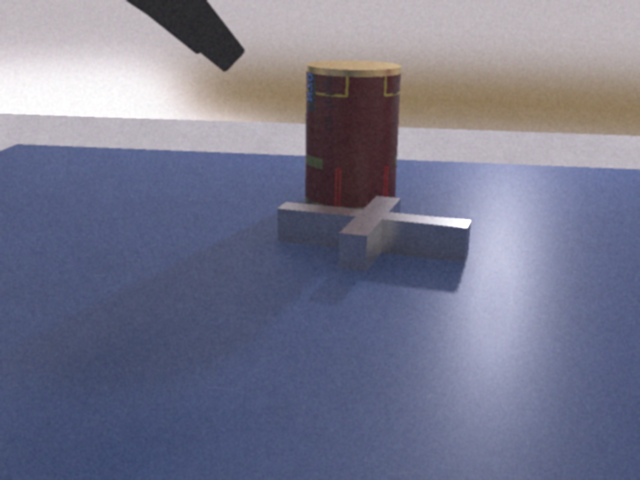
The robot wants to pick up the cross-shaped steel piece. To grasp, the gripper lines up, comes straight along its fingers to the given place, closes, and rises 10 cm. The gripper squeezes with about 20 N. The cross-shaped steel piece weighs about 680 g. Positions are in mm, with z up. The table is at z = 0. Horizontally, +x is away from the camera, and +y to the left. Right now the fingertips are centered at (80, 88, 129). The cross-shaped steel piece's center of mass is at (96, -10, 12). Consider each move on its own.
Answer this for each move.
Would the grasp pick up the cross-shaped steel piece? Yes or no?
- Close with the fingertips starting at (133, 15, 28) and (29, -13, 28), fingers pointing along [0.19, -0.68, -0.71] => No
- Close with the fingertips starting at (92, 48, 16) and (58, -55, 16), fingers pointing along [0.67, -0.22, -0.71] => Yes
